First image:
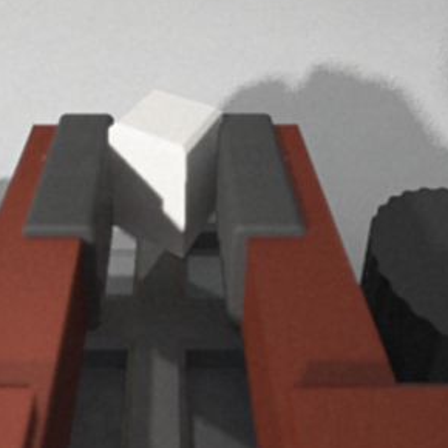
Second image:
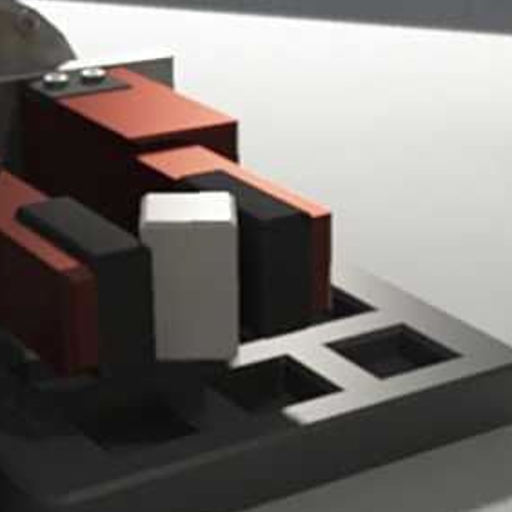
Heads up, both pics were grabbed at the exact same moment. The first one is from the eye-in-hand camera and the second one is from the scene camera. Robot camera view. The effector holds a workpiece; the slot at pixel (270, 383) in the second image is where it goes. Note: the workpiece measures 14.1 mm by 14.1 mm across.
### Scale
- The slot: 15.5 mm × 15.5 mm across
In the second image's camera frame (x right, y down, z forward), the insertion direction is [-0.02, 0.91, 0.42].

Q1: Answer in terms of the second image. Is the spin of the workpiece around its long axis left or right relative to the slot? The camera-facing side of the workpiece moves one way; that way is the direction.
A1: left

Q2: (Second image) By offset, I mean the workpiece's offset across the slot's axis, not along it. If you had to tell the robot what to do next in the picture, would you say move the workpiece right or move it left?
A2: I'd say move it right.

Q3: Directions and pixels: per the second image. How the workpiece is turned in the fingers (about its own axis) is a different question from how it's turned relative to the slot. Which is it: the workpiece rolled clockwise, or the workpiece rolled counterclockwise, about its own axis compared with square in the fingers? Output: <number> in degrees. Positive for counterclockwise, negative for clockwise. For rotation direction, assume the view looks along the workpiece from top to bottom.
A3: -29.6

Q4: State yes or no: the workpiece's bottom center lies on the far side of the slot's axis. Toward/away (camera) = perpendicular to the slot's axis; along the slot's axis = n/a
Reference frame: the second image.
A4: no

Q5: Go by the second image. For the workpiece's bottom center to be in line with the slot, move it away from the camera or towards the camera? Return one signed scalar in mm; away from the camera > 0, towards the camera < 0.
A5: 7

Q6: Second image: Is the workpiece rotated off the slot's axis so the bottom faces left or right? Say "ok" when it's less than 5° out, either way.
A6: ok
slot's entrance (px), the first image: (94, 258)
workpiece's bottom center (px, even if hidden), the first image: (167, 218)
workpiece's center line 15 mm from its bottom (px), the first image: (167, 152)
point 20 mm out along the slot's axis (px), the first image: (88, 174)
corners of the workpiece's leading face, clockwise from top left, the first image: (156, 187), (211, 209), (181, 255), (121, 228)
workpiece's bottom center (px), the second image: (192, 343)
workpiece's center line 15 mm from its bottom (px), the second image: (189, 254)
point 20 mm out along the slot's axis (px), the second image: (270, 270)
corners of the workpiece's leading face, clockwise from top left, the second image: (153, 329), (230, 327), (232, 359), (152, 360)
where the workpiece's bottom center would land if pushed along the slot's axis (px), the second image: (194, 403)
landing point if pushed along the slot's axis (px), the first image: (167, 260)

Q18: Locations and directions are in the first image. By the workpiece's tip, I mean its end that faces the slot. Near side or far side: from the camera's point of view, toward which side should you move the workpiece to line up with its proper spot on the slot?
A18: Far side

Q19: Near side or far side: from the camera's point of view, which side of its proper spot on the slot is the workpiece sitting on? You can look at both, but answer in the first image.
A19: Near side
